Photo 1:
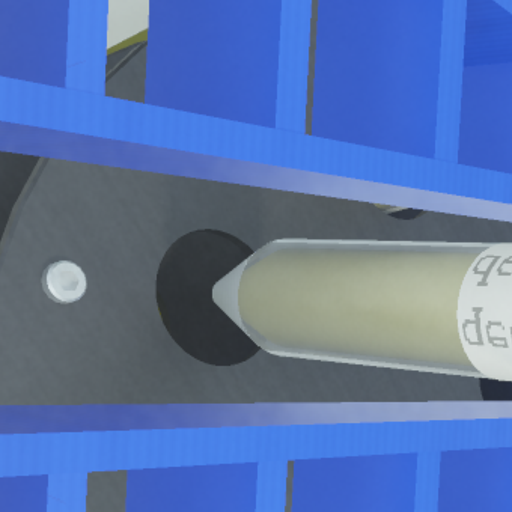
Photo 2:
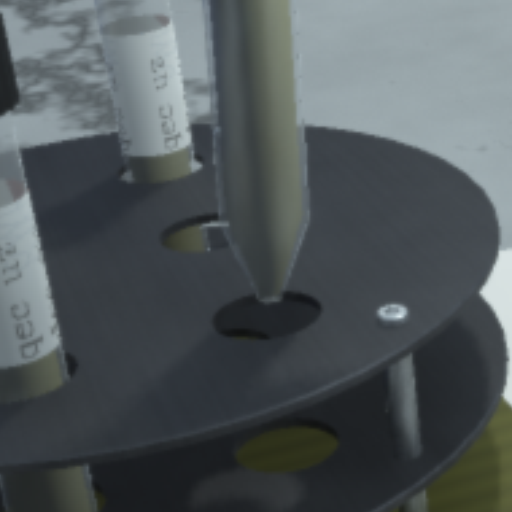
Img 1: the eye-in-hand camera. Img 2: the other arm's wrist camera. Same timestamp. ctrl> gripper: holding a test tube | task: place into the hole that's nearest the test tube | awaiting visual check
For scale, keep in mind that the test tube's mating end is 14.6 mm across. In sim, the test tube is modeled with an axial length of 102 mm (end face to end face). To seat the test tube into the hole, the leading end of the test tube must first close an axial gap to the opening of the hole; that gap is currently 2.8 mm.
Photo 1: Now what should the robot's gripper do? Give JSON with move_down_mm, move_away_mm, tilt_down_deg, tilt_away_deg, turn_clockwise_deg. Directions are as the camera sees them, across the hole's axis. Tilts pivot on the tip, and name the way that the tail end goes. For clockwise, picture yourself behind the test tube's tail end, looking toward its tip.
{"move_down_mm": 0.3, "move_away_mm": 0.9, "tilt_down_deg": -11, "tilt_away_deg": 3, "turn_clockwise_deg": 0}
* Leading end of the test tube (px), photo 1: [224, 293]
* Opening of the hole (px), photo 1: [217, 297]
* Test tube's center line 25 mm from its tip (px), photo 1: [350, 301]
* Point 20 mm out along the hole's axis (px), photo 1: [314, 272]
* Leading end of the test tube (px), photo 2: [270, 299]
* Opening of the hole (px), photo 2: [266, 314]
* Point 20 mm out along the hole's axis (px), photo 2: [250, 202]
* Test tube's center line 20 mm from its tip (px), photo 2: [261, 179]
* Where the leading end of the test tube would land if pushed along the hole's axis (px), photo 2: [272, 315]
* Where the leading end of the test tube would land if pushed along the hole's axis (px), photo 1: [211, 296]
